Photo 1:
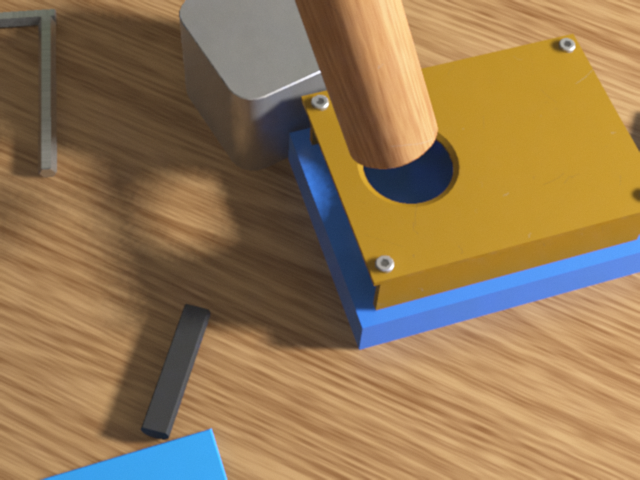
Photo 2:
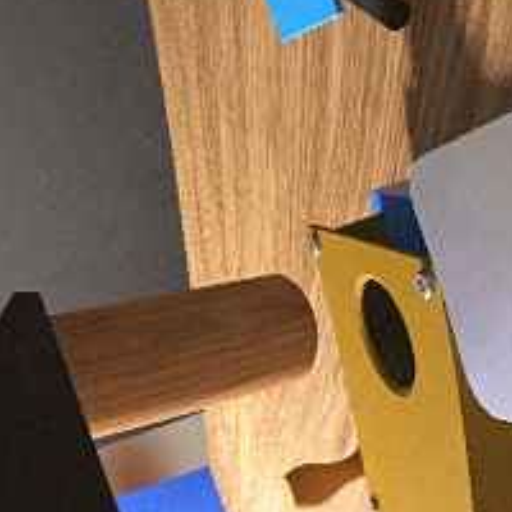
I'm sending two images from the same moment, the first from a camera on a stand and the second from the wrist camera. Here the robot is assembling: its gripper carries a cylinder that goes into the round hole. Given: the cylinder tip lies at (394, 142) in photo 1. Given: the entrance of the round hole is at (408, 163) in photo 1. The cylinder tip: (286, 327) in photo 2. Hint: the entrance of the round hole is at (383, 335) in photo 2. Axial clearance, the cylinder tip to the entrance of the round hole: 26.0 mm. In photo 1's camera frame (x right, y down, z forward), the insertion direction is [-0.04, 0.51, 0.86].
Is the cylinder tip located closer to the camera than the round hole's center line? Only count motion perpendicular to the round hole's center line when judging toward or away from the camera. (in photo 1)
yes
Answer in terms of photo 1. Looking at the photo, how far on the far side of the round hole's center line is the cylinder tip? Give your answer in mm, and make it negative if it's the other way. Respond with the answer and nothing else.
-10.6
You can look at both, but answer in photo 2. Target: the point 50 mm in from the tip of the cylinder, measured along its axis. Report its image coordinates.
(130, 364)
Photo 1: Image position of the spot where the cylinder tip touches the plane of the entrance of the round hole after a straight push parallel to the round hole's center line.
(387, 184)
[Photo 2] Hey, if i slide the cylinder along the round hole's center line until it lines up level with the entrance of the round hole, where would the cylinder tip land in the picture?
(366, 297)
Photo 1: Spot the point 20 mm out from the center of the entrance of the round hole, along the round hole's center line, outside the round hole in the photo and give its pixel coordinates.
(414, 131)
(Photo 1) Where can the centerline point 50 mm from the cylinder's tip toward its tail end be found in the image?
(354, 19)
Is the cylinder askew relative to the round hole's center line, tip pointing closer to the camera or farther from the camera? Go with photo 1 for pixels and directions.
closer
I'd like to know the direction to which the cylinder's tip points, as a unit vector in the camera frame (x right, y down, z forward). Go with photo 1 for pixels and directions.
[0.29, 0.71, 0.64]
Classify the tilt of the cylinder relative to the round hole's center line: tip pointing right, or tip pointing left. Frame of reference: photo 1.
right
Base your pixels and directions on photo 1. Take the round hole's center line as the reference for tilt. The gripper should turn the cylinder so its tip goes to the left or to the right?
So the tip goes to the left.
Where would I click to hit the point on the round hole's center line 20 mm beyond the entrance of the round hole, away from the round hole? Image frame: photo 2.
(321, 360)
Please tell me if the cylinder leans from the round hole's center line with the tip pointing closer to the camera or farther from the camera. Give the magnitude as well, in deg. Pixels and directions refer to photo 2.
farther, 25 deg
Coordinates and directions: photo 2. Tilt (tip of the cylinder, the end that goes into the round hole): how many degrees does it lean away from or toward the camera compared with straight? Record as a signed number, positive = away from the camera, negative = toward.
25°
